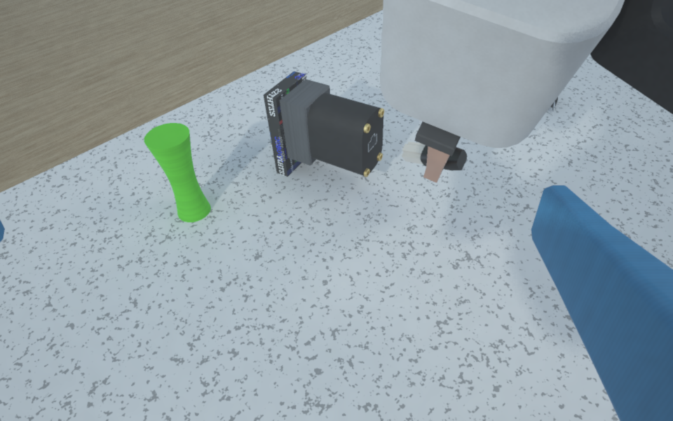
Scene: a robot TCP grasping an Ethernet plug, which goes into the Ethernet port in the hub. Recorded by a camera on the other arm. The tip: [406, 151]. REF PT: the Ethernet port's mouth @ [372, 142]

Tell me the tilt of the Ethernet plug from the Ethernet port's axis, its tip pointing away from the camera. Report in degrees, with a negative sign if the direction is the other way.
16
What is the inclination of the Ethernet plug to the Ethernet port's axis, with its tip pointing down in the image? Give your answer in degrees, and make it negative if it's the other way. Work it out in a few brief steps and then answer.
Tip at [406, 151]
30 mm back along its center line: [446, 157]
If it were straight, that would be at [449, 164]
The difference has a component of 5.9 px up in the image
At about 1.59 px/mm, that's 5.9 / 1.59 = 3.7 mm
Its back end leans asin(3.7 / 30) = 7° that way, so its tip points down in the image
So: 7
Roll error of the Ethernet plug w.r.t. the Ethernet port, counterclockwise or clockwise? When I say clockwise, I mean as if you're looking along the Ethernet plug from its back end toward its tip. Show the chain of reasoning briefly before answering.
Across its tip, its midline runs from [403, 158] to [410, 144]
Matched to the Ethernet port, that would run from [402, 156] to [411, 147]
So it's rolled about 26° counterclockwise
So: counterclockwise
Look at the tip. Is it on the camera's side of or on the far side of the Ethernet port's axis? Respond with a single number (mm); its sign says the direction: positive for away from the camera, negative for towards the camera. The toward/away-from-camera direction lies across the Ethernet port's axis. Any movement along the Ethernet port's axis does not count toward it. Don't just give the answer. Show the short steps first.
Tip at [406, 151], Ethernet port at [372, 142]
Gap along the axis ≈ 23.3 mm
Pushed straight in, it lands at [375, 141]
Its miss has a component of 2.6 px away from the camera
Scale that way ≈ 0.53 px/mm
Offset = 2.6 / 0.53 = 4.9 mm
So: 4.9
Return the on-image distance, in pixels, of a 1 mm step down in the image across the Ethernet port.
1.5
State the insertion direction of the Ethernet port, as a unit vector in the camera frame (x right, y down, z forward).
[-0.86, -0.34, 0.38]
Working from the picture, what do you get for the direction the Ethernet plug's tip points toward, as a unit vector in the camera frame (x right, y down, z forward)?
[-0.74, -0.21, 0.63]
